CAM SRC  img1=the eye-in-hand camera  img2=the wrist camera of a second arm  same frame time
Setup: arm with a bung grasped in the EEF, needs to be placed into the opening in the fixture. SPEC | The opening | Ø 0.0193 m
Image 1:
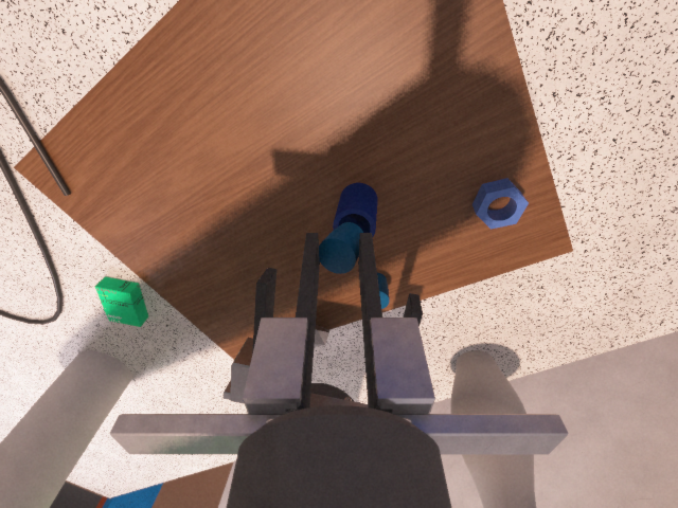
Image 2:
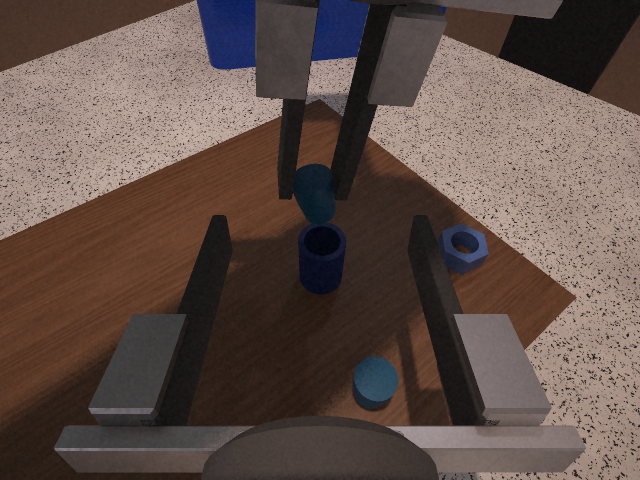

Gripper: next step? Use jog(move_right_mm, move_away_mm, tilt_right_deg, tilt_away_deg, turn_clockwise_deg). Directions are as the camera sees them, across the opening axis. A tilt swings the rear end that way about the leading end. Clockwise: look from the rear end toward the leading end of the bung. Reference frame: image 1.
jog(1.4, 5.4, 13, 3, 0)
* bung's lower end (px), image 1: (350, 235)
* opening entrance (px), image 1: (354, 228)
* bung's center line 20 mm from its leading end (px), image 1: (338, 253)
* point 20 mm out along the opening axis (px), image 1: (350, 247)
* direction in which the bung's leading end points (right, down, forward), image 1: [0.33, -0.50, 0.80]
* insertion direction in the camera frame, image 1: [0.12, -0.59, 0.80]
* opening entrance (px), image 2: (322, 240)
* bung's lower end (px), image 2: (320, 212)
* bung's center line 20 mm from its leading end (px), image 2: (311, 183)
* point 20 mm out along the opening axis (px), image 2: (323, 216)
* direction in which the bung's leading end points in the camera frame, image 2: [0.20, 0.63, 0.75]
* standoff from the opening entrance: 16.3 mm
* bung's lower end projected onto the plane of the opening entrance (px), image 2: (319, 232)
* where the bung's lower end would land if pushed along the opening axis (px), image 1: (353, 219)

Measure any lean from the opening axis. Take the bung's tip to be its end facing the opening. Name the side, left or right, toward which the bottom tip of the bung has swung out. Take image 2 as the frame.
right

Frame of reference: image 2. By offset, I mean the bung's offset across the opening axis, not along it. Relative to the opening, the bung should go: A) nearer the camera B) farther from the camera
A

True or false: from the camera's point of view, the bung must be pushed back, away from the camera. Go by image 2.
False
